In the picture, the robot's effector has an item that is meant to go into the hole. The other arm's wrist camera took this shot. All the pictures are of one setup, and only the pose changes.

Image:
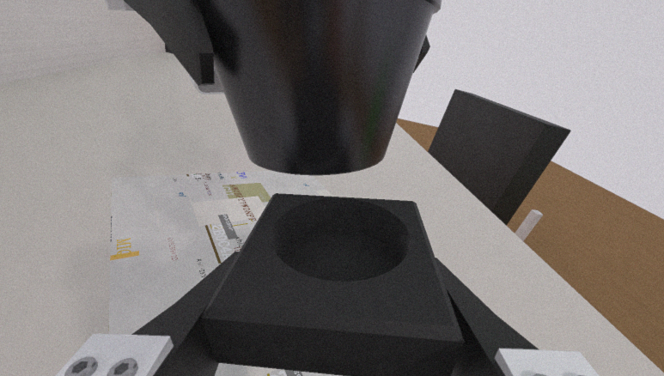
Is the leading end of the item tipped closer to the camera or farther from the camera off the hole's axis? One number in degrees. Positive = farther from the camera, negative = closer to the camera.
-2
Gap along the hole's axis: 26.6 mm

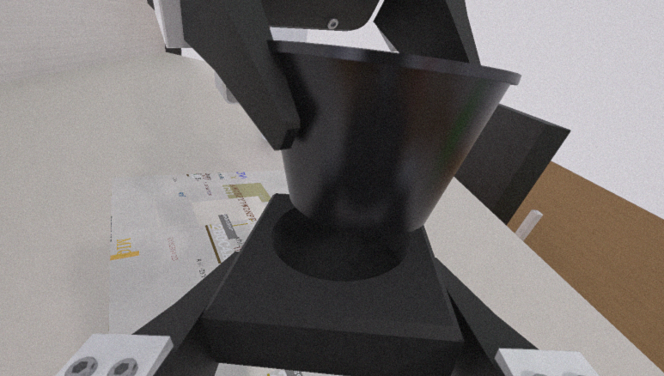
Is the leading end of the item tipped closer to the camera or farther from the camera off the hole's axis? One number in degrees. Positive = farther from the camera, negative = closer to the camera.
-4
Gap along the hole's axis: 13.3 mm
